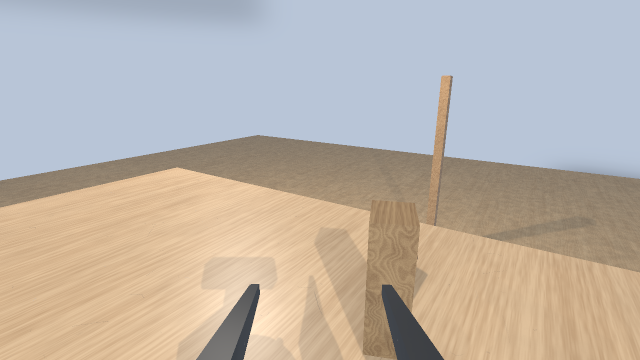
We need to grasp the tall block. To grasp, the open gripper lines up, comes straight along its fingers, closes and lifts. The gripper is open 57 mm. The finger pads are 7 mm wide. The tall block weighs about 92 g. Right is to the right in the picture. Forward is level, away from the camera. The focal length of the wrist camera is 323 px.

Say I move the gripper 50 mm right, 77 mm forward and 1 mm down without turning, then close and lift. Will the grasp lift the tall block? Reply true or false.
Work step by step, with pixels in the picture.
Open fingertips: (351, 223) and (433, 223)
Their height above the table: 103 mm
Way in: clear.
The fingers overlap it by 17 mm from their tips.
Width at the pads: 34 mm
Once gripped, the pads press on it about 5° from head-on.
Weight: about 92 g
Center of mass: (388, 278)
The pads can hold that.
Answer: true
